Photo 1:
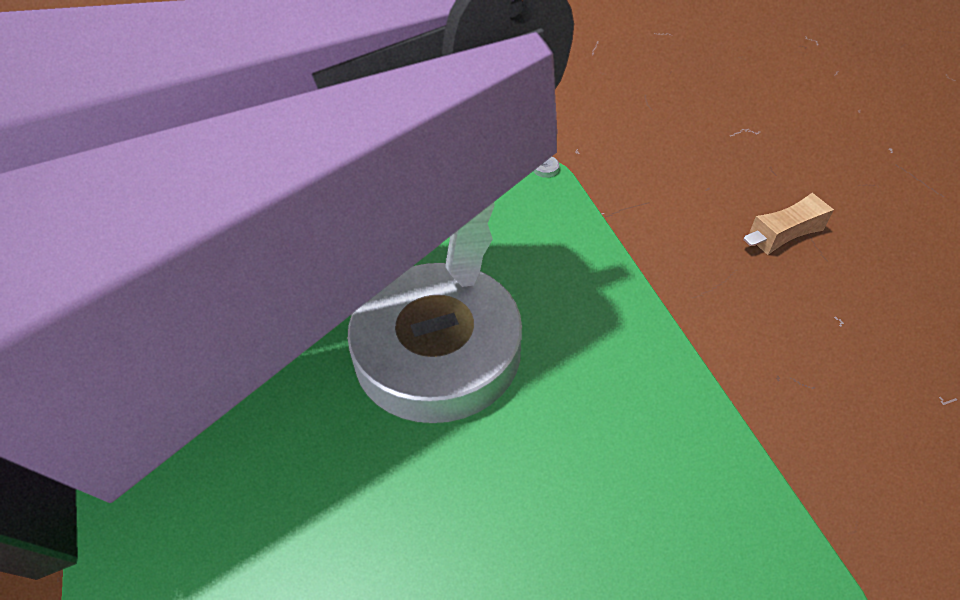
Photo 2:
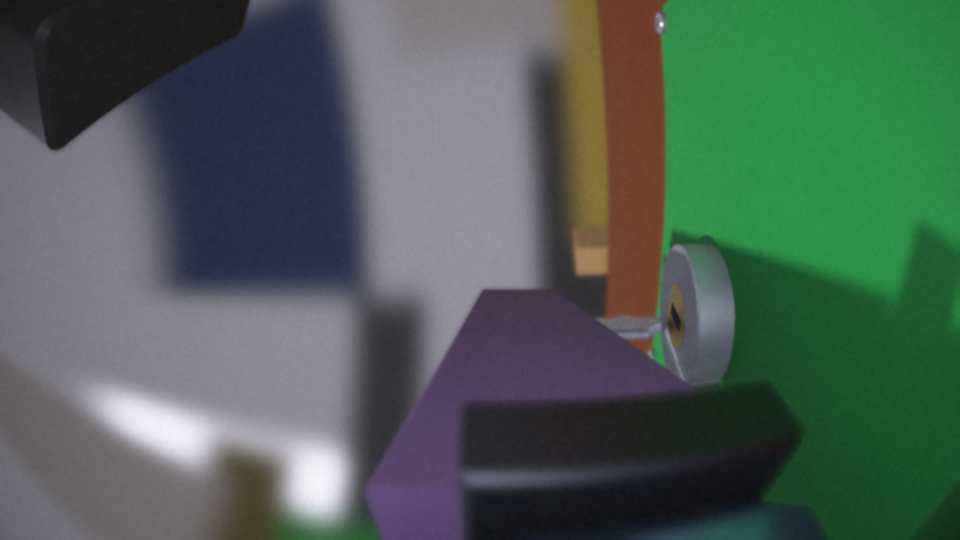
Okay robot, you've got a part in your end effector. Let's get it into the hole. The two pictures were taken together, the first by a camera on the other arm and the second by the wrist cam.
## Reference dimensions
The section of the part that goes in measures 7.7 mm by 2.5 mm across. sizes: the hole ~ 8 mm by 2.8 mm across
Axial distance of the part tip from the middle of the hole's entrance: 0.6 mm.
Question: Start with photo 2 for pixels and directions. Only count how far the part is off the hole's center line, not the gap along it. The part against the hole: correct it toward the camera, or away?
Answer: toward the camera

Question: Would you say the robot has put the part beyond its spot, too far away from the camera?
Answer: Yes

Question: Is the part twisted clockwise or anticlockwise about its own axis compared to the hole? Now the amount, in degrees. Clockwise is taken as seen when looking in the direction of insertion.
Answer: 4 degrees anticlockwise

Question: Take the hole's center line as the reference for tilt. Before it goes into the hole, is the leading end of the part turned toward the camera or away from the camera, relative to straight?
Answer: toward
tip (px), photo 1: (465, 282)
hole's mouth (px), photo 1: (434, 324)
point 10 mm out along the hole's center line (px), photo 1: (430, 286)
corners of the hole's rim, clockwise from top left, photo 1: (410, 324), (454, 312), (459, 324), (414, 337)
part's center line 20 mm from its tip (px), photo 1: (483, 183)
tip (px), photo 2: (661, 324)
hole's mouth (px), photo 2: (675, 316)
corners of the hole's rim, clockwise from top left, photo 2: (672, 301), (681, 321), (679, 332), (670, 312)
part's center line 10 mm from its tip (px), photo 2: (620, 325)
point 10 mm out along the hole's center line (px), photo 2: (630, 318)
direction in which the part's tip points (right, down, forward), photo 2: [0.88, -0.07, -0.47]
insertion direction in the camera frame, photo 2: [0.98, -0.03, -0.19]
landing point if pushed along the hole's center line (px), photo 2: (664, 324)
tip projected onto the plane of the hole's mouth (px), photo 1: (465, 284)
